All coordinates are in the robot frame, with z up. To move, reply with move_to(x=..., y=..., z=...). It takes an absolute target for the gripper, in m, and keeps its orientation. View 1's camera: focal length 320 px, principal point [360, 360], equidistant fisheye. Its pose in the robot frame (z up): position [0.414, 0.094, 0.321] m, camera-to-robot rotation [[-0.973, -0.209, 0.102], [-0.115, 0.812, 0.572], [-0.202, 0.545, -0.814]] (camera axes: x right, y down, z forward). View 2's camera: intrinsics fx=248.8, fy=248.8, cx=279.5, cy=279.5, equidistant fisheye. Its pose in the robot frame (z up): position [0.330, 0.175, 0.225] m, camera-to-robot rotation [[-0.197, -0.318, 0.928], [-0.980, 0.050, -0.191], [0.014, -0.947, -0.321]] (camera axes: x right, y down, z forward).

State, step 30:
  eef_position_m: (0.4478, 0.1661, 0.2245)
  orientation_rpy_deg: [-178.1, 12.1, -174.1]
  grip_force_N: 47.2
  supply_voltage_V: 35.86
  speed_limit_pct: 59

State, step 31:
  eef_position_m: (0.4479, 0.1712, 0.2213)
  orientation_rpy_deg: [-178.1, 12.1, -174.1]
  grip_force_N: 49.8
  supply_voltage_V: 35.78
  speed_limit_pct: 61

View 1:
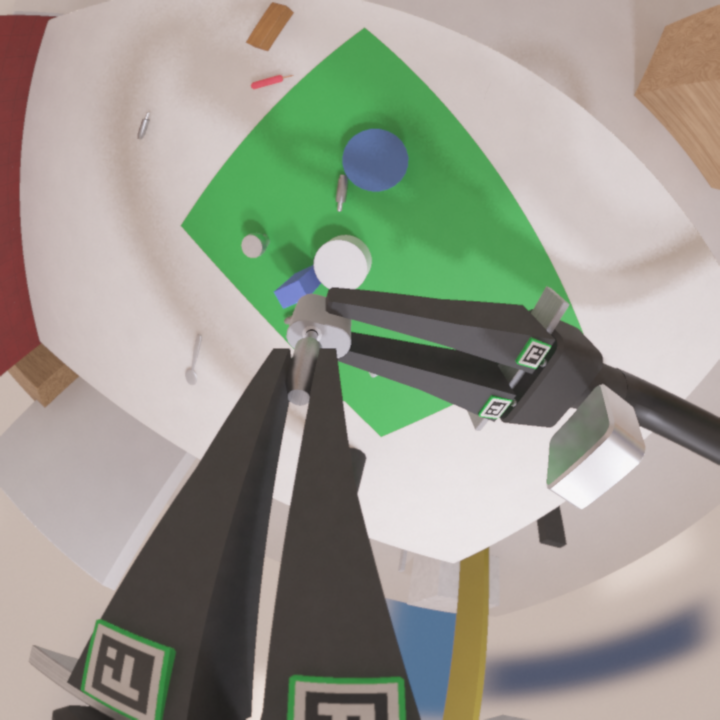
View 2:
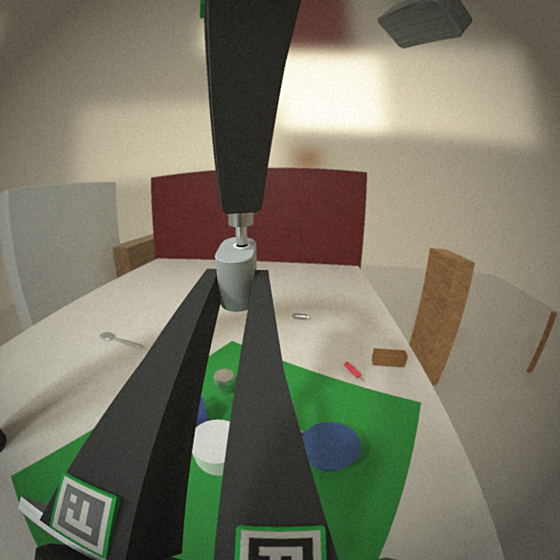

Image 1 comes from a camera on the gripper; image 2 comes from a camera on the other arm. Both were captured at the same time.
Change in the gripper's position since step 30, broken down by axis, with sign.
(0.0001, 0.0051, -0.0032)
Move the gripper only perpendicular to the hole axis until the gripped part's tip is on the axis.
move_to(x=0.4479, y=0.1711, z=0.2213)
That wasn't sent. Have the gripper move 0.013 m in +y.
move_to(x=0.4479, y=0.1842, z=0.2213)
